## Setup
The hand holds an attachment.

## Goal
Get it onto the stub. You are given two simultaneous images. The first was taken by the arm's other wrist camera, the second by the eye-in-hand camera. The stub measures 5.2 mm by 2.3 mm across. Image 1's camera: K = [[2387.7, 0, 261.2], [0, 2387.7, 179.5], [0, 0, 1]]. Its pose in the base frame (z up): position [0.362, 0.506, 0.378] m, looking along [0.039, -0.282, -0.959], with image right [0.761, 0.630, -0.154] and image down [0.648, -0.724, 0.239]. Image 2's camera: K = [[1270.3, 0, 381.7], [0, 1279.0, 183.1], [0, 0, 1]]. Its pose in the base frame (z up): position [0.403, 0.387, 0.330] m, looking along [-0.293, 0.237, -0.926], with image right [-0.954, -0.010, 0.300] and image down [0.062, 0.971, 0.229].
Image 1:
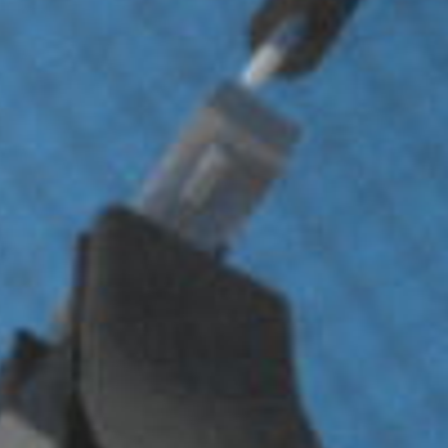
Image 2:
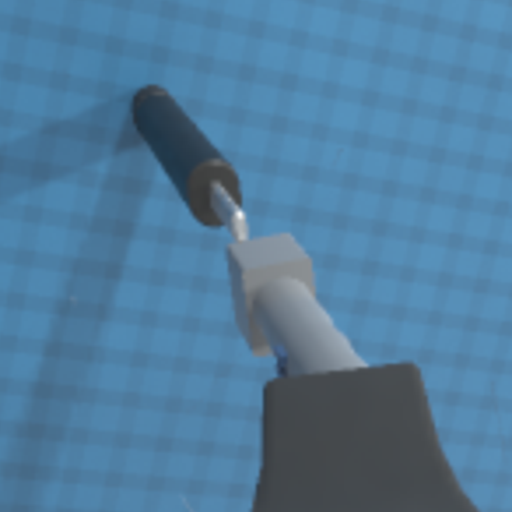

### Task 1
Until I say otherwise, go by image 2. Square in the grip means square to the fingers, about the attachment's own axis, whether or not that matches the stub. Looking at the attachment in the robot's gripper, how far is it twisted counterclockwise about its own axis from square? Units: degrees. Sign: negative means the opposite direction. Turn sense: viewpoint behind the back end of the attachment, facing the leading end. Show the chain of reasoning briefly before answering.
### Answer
Across its leading end, its midline runs from [230, 285] to [294, 272]
Square in the fingers, that would run from [230, 285] to [294, 272]
So it's rolled about 0°
So: 0
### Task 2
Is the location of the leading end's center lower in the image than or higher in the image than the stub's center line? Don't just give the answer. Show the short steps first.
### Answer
Leading end at [262, 279], stub at [240, 228]
Gap along the axis ≈ 29.7 mm
Pushed straight on, it lands at [223, 224]
Its miss has a component of 5.8 px up in the image
Scale that way ≈ 5.95 px/mm
Offset = 5.8 / 5.95 = 1.0 mm
So: Higher
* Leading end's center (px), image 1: [228, 154]
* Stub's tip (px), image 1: [261, 67]
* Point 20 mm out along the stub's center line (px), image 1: [230, 107]
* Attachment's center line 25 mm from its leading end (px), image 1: [181, 221]
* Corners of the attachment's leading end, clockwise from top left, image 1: [222, 74], [305, 130], [234, 234], [153, 179]
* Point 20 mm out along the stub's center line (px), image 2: [267, 264]
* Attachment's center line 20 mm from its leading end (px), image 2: [295, 327]
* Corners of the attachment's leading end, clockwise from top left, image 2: [224, 243], [289, 231], [299, 313], [235, 326]
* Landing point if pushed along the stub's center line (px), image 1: [275, 91]
